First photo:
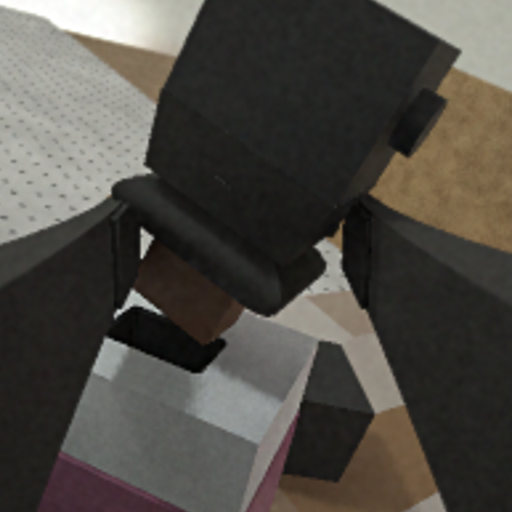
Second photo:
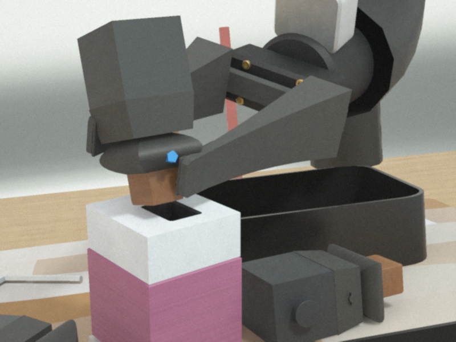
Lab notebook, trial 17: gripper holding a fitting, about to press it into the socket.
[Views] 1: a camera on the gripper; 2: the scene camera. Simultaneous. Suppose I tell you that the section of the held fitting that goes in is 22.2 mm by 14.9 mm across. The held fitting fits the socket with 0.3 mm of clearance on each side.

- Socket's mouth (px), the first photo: [164, 337]
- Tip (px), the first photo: [182, 306]
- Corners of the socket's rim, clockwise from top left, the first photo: [100, 332], [136, 306], [224, 341], [197, 372]
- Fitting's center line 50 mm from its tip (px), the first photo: [291, 113]
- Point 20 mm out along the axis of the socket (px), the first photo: [182, 253]
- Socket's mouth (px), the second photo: [171, 209]
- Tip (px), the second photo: [157, 202]
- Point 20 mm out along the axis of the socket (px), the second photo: [170, 165]
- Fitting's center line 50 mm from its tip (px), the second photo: [137, 86]
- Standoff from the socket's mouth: 5 mm
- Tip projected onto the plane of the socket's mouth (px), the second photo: [158, 213]
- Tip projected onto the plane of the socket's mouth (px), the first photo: [178, 325]
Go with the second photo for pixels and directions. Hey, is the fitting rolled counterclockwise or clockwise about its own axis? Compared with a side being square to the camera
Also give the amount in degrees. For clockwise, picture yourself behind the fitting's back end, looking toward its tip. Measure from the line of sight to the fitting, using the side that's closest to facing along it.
Counterclockwise, 25°
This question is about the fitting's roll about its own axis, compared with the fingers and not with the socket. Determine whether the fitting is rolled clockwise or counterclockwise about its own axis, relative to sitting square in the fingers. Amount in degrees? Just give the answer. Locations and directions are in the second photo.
Clockwise, 28°
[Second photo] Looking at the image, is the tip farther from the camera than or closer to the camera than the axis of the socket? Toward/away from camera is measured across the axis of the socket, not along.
Closer
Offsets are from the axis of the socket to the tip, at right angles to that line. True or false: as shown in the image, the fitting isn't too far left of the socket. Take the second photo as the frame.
False
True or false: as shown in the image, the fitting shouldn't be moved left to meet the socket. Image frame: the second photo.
True
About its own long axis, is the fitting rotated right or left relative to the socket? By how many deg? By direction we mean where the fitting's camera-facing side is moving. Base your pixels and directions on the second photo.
Left, 5°
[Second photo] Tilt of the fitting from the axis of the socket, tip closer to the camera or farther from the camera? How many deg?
Closer, 13°
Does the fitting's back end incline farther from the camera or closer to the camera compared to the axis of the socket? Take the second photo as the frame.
Farther
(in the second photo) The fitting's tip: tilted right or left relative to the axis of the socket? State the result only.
Right
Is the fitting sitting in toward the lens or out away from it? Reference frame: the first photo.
out
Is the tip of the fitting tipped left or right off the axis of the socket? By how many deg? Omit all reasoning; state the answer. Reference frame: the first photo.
Left, 15°
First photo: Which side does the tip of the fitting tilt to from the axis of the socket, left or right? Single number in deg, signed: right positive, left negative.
-15
